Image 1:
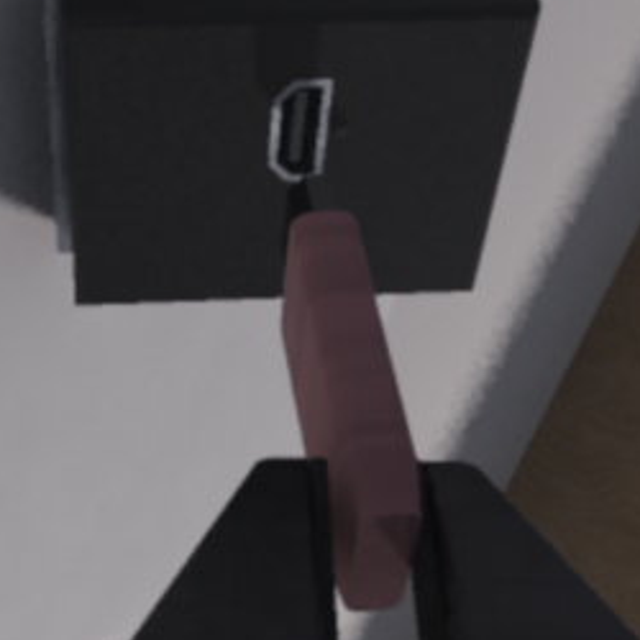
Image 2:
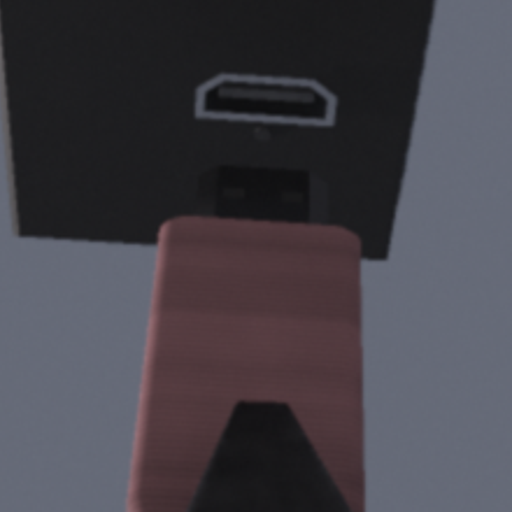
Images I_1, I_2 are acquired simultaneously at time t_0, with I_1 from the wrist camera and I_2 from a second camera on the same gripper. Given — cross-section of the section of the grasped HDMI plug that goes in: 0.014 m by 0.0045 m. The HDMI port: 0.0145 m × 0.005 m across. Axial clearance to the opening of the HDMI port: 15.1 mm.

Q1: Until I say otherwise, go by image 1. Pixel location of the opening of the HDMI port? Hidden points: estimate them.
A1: (298, 131)
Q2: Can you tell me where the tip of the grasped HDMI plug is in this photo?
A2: (303, 217)
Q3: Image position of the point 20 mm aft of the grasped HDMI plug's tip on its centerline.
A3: (332, 347)
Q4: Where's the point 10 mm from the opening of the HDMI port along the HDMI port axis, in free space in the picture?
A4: (308, 187)
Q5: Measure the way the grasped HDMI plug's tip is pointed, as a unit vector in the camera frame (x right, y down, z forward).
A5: [-0.11, -0.72, 0.68]
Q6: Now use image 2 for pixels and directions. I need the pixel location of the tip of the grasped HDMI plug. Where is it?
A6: (263, 180)
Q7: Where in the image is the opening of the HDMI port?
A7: (266, 99)
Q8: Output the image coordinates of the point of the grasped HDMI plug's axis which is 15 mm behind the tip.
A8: (257, 287)
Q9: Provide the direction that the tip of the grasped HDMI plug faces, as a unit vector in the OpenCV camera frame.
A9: [0.04, -0.70, 0.71]
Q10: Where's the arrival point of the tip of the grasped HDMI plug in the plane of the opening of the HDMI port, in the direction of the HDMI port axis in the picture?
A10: (267, 90)
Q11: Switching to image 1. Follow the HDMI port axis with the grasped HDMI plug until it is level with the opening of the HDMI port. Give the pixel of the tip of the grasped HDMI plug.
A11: (288, 131)
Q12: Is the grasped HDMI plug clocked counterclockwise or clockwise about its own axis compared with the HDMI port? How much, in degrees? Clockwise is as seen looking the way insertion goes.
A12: 0°
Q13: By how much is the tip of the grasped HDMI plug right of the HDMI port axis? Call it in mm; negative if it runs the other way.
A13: -1
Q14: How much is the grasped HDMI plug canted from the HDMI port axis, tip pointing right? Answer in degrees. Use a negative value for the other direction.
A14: -2
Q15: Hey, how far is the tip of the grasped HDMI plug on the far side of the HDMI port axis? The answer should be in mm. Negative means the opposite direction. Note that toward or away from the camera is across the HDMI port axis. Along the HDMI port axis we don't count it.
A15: 0
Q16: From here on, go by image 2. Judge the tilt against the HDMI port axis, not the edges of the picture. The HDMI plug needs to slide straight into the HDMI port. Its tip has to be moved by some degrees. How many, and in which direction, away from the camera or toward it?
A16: 2 degrees, away from the camera.
